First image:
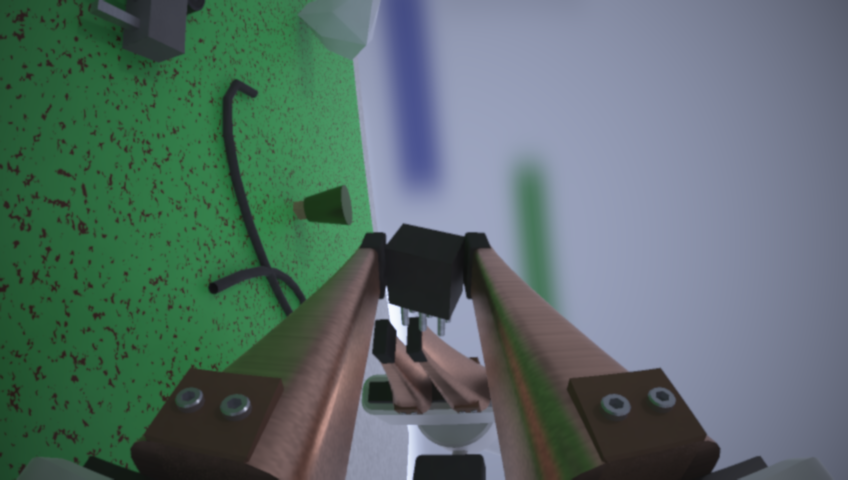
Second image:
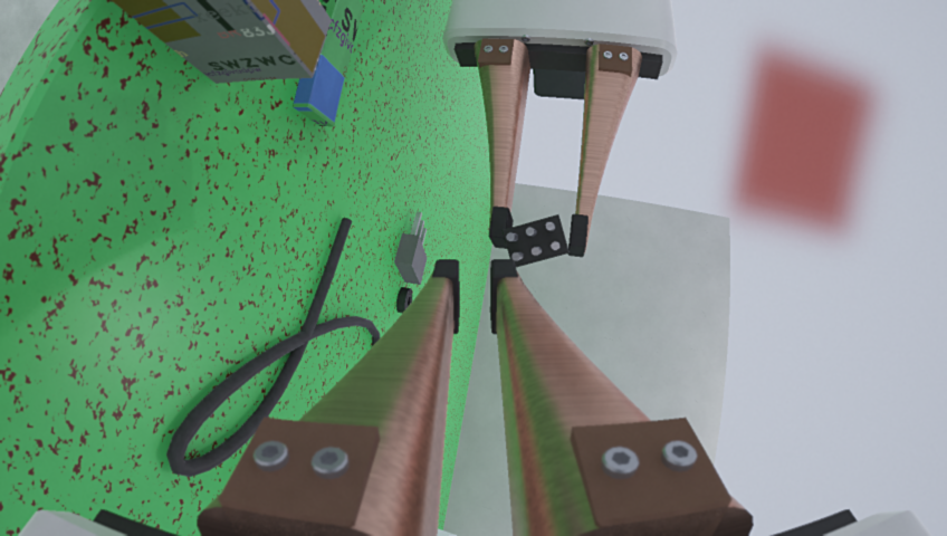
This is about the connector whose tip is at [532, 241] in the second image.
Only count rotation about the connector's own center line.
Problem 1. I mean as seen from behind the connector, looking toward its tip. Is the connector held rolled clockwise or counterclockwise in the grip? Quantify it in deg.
Clockwise, 21.4°
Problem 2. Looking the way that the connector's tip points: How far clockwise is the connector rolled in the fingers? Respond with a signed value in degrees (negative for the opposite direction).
21.4
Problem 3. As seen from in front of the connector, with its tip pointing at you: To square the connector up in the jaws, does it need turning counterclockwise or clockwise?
Clockwise
